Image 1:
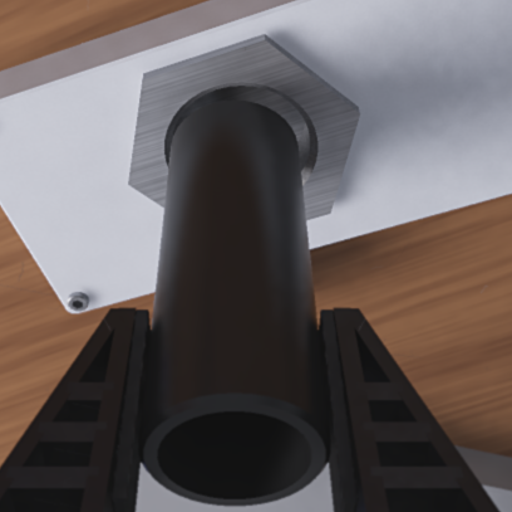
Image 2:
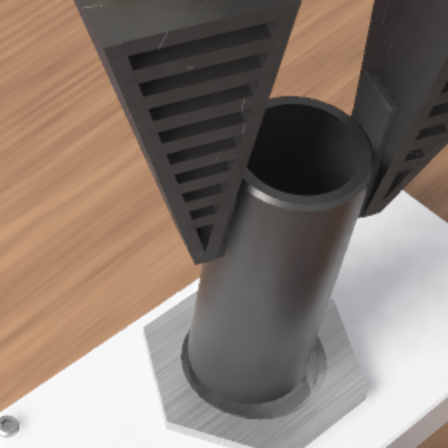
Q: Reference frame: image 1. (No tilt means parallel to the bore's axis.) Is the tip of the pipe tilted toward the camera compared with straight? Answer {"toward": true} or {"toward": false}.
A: {"toward": true}
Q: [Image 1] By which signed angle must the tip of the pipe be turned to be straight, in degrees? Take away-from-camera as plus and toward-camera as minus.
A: +5°
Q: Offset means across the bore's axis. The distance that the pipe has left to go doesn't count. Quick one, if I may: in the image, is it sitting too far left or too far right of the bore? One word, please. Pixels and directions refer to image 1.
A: left
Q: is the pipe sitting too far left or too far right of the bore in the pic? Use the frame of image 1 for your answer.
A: too far left
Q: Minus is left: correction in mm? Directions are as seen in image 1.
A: 1.6 mm
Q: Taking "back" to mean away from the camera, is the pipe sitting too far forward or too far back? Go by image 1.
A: too far forward
